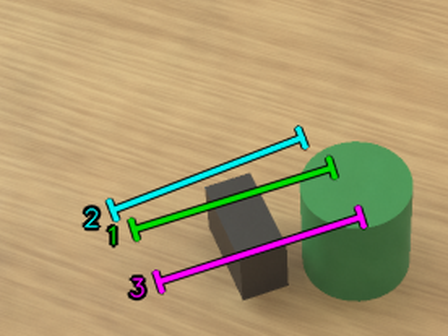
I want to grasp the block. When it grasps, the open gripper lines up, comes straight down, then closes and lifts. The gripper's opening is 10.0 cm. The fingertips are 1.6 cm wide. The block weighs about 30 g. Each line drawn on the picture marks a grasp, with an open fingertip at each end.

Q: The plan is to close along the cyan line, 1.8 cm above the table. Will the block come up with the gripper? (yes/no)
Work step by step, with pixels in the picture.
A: Open fingertips: (112, 210) and (301, 137)
Way in: clear.
Between the pads: nothing. They close 0.9 cm to the side of it.
Answer: no
